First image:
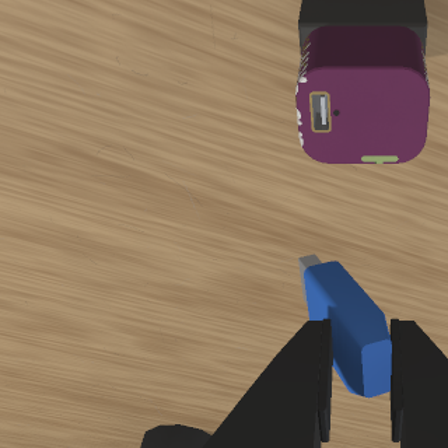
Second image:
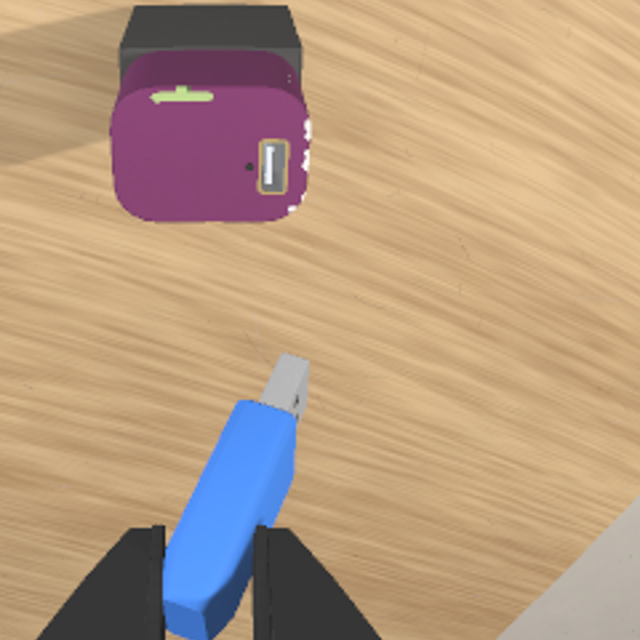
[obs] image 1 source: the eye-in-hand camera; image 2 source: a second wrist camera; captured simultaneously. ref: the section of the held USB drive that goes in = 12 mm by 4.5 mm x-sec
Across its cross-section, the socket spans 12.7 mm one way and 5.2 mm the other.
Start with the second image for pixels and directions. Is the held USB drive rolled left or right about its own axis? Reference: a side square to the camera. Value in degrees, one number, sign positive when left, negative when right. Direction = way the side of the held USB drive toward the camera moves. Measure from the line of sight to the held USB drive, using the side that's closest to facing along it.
+13
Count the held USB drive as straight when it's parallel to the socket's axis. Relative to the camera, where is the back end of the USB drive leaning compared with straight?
Away from the camera
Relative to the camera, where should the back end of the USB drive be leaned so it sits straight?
Toward the camera
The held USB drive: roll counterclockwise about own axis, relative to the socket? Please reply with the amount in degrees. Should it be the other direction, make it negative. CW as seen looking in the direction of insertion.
0
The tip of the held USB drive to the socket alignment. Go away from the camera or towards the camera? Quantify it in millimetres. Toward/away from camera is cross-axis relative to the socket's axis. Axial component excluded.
0 mm
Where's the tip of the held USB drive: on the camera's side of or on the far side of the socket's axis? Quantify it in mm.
0 mm
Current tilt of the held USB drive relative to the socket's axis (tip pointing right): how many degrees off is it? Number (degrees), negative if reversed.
+25
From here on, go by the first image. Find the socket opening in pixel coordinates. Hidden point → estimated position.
[320, 112]
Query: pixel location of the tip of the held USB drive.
[309, 277]
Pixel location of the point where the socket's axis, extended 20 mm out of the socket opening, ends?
[317, 144]
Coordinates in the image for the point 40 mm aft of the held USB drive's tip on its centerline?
[371, 360]
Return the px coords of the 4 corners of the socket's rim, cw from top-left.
[311, 94], [327, 94], [329, 130], [314, 130]
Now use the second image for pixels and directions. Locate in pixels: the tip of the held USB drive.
[295, 379]
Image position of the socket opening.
[273, 167]
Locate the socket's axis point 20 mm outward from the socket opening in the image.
[278, 203]
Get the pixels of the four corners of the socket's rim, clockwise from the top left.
[262, 142], [285, 142], [283, 191], [261, 191]
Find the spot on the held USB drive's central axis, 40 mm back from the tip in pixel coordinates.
[194, 602]
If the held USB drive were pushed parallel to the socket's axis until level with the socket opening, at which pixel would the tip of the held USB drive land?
[268, 168]
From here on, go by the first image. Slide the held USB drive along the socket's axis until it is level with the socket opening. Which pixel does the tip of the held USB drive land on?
[323, 111]
